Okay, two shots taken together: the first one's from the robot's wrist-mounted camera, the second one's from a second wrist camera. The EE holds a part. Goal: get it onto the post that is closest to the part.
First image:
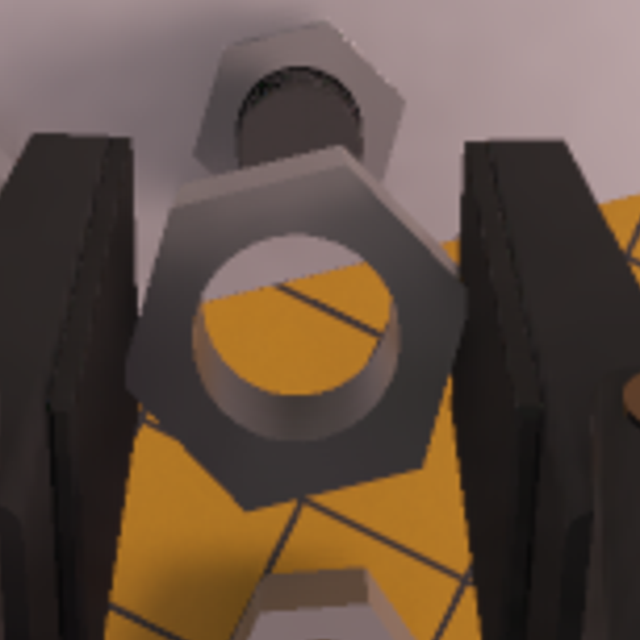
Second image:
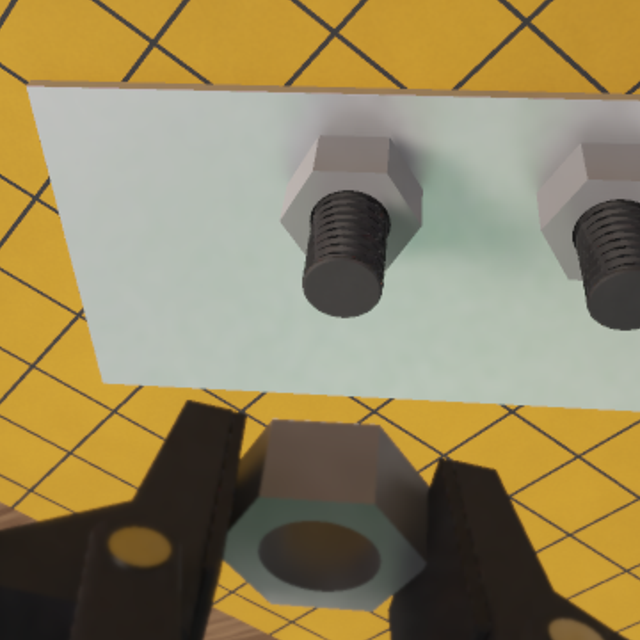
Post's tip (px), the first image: (299, 147)
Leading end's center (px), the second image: (328, 477)
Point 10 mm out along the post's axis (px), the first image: (299, 161)
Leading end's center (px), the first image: (296, 301)
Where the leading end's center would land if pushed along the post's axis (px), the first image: (297, 210)
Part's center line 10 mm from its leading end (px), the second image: (319, 556)
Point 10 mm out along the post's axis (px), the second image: (336, 338)
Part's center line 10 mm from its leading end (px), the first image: (296, 337)
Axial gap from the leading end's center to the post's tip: 37.9 mm

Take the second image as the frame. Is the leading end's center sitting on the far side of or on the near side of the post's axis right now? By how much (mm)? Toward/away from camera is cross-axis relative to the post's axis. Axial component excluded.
Near side, 5.7 mm

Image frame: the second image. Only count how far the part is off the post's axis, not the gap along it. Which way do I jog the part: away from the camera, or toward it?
away
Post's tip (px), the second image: (342, 289)
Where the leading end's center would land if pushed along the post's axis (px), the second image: (352, 260)
